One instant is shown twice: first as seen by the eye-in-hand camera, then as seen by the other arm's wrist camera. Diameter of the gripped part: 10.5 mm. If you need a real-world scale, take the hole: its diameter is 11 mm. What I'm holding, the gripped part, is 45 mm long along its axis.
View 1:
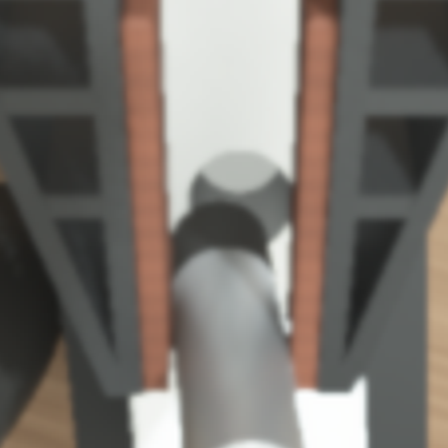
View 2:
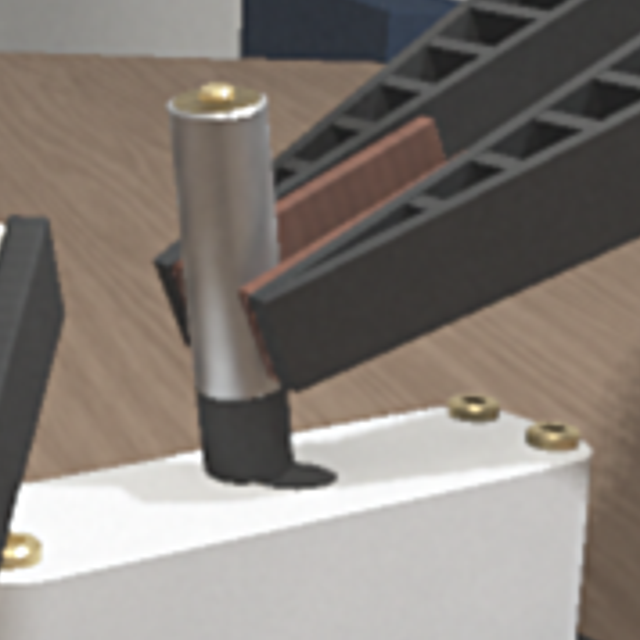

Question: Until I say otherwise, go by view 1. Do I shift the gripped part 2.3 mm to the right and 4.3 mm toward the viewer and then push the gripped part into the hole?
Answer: Not yet. Swing the gripped part's back end 4° to the left and 11° toward the viewer, pivoting on its tip. Then make that move, and guide it straight in.
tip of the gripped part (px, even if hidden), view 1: (218, 245)
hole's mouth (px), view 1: (240, 202)
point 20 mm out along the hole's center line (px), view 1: (242, 258)
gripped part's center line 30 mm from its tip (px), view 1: (237, 403)
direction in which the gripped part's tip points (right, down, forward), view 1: [-0.06, -0.54, 0.84]
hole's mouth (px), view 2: (290, 475)
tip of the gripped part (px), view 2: (248, 466)
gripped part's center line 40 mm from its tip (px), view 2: (220, 135)
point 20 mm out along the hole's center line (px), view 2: (299, 308)
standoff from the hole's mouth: 1.1 mm
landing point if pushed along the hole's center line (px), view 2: (248, 475)
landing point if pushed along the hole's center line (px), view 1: (218, 242)
